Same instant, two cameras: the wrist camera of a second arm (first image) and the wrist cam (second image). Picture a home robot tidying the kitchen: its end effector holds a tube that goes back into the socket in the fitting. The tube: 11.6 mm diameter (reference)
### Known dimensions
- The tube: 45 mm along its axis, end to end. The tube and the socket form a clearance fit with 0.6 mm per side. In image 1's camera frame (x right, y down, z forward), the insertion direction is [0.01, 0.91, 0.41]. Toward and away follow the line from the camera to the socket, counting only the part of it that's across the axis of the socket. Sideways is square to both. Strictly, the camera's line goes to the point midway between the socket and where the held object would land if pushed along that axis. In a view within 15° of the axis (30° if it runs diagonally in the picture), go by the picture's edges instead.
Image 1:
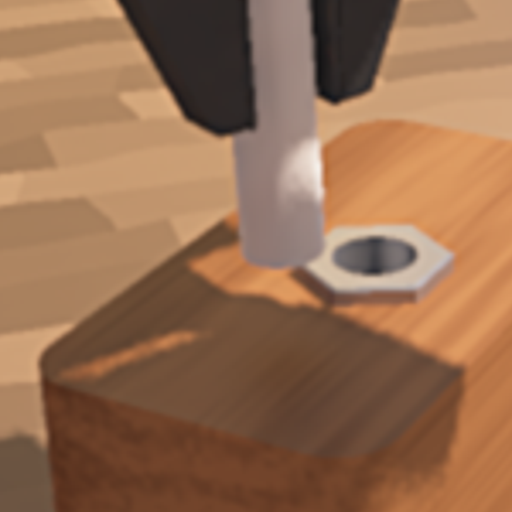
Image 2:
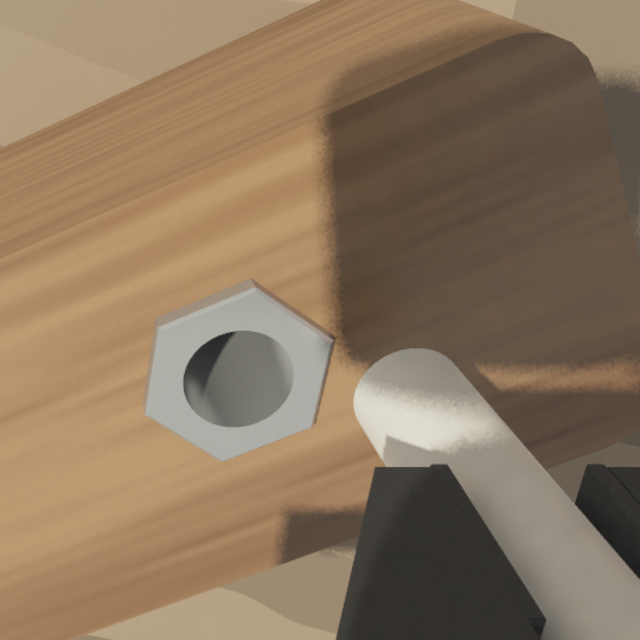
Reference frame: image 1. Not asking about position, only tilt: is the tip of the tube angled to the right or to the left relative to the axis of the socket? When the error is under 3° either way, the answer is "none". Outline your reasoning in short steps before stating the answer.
Tip at (283, 249)
30 mm back along its center line: (267, 45)
If it were straight, that would be at (273, 44)
The difference has a component of 5.4 px to the left
At about 7.67 px/mm, that's 5.4 / 7.67 = 0.7 mm
Its back end leans asin(0.7 / 30) = 1° that way, so its tip points to the right
Answer: none
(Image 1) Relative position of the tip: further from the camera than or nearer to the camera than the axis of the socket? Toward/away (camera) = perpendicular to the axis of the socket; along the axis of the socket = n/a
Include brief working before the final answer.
Image 1: tip at (283, 249), socket at (374, 255)
Image 2: tip at (407, 395), socket at (238, 380)
Let g be the gap along the axis, d the offset away from image 1's camera, and s the offset to the right in image 1
s ≈ -12.7 mm
In image 1 it looks 1.3 mm out along the axis: 0.89 g + 0.46 d + 0.01 s = 1.3
In image 2 it looks 16.0 mm across the axis (right is positive): -0.84 d - 0.54 s = 16.0
Solving: g = 7.2 mm, d = -10.9 mm
Answer: nearer
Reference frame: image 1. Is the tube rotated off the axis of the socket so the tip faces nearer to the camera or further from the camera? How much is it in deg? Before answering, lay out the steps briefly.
Tip at (283, 249)
30 mm back along its center line: (267, 45)
If it were straight, that would be at (273, 44)
The difference has a component of 0.7 px nearer to the camera
At about 2.75 px/mm, that's 0.7 / 2.75 = 0.3 mm
Its back end leans asin(0.3 / 30) = 1° that way, so its tip points further from the camera
Answer: further, 1°
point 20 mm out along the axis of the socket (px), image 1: (370, 128)
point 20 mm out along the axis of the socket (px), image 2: (278, 481)
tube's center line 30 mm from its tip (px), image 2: (545, 585)
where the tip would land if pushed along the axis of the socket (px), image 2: (385, 364)
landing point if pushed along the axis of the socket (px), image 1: (285, 295)
